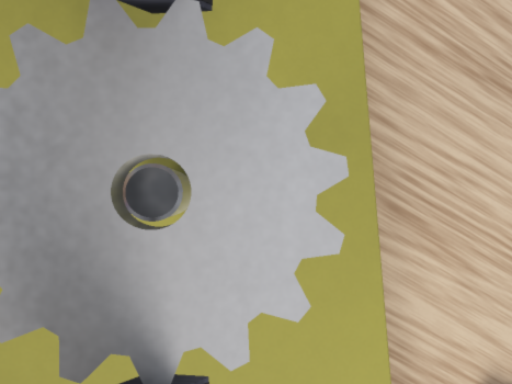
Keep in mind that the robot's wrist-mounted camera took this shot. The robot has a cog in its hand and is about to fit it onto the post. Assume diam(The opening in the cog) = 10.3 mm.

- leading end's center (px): (159, 192)
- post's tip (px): (152, 192)
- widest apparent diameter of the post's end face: 53 px
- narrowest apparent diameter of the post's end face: 50 px
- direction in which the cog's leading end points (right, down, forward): [-0.25, 0.01, 0.97]
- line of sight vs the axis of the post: 5°
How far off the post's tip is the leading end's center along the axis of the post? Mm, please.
Hard to tell when looking along the axis: roughly 0 to 14 mm. A look from the side would help.
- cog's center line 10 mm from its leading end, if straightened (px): (153, 191)
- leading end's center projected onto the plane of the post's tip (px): (161, 192)
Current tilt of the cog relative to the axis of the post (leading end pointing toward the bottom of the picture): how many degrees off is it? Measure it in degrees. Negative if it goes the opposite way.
0
